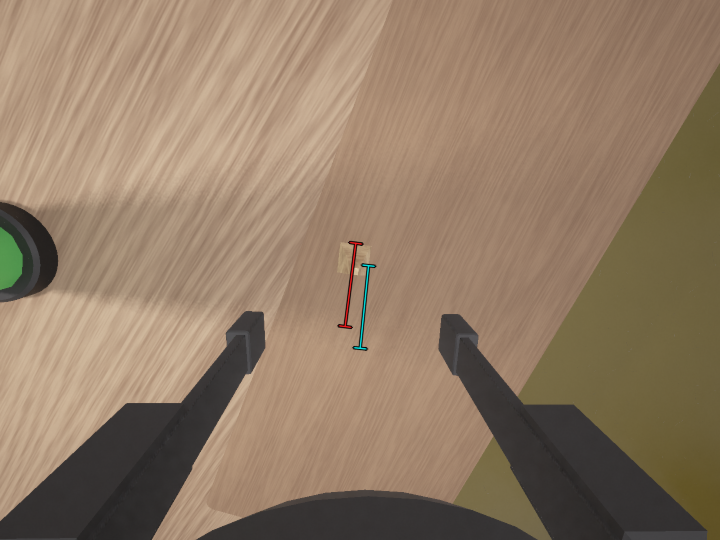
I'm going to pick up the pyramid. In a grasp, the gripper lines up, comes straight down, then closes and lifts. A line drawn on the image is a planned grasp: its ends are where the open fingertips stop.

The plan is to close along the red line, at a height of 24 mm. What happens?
It's held firmly, and lifts cleanly.
